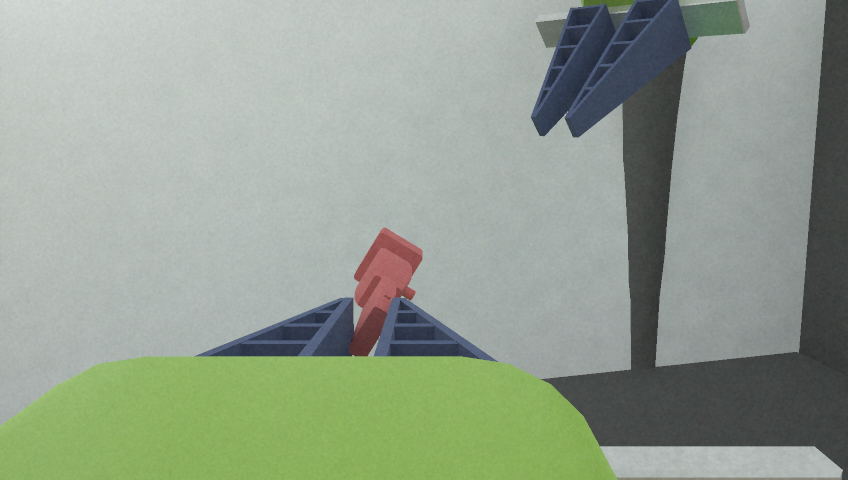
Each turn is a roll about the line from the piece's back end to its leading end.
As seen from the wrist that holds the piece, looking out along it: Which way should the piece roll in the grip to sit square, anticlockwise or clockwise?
Anticlockwise

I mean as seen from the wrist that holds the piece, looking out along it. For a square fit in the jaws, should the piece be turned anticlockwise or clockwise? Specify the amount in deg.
31.6° anticlockwise

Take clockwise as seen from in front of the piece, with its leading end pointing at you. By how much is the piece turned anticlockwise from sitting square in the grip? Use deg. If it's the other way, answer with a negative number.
31.6

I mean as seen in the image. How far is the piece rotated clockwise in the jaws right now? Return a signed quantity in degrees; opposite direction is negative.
31.6
